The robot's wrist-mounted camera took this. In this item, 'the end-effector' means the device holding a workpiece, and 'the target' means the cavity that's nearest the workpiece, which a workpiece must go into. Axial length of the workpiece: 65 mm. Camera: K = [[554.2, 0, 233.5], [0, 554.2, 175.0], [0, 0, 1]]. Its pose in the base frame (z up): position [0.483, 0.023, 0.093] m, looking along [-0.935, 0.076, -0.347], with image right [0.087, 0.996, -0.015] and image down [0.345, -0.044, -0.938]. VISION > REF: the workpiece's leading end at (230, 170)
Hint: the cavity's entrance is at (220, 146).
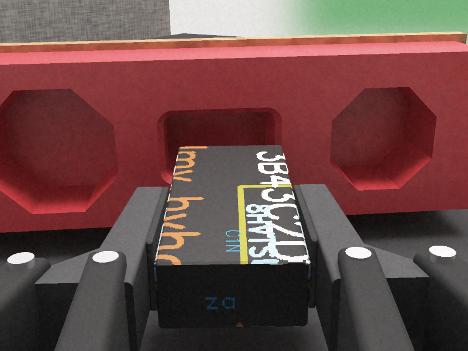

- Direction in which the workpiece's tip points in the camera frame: [-0.01, -0.42, 0.91]

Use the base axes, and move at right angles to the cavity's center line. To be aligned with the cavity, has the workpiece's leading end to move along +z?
Yes

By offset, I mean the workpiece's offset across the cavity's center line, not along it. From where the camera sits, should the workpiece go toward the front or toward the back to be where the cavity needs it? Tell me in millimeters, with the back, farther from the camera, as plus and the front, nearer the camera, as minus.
-5.2 mm

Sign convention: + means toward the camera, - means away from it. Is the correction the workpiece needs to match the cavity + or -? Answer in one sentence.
The correction is +.

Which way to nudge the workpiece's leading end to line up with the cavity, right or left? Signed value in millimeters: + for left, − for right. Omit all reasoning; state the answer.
1.5

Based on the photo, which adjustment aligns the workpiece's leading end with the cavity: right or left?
Left
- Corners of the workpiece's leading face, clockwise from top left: (180, 147), (280, 145), (279, 192), (182, 193)

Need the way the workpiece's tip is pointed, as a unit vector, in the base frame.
[-0.99, 0.08, 0.07]

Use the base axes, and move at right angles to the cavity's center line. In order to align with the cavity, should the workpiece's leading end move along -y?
Yes
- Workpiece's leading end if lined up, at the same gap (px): (222, 156)
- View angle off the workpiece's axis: 24.0°

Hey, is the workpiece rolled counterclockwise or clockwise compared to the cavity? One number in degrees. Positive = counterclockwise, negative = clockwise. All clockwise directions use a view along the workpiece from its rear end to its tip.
0.0

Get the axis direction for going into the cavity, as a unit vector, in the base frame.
[-1.00, 0.00, 0.00]

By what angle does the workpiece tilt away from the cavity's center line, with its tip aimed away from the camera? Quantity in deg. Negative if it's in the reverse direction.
-3.4

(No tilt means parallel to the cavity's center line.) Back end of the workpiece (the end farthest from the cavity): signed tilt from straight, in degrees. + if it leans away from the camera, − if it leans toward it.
3.4°
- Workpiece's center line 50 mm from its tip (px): (232, 257)

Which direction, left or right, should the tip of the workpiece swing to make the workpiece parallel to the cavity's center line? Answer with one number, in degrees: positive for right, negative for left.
-5.1
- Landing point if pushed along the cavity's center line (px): (228, 160)
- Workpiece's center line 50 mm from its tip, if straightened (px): (248, 242)
